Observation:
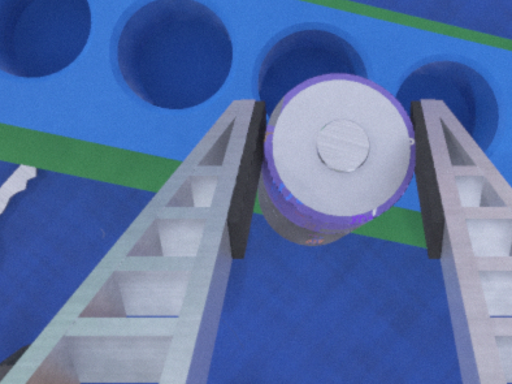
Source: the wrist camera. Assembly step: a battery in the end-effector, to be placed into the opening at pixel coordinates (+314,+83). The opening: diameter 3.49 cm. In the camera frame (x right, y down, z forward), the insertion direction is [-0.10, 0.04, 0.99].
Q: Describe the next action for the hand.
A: Tilt the battery's tail end 3.0° left and 11.4° down in the image, pivoting on its leading end. Shift the battery 33.3 mm up in the image. Then slide it straight in.
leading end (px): [312, 191]
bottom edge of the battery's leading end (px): [313, 245]
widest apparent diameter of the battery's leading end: 108 px
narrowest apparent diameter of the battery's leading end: 106 px
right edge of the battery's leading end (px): [365, 191]
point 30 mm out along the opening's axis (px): [320, 69]
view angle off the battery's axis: 10.8°
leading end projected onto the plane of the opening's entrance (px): [311, 190]
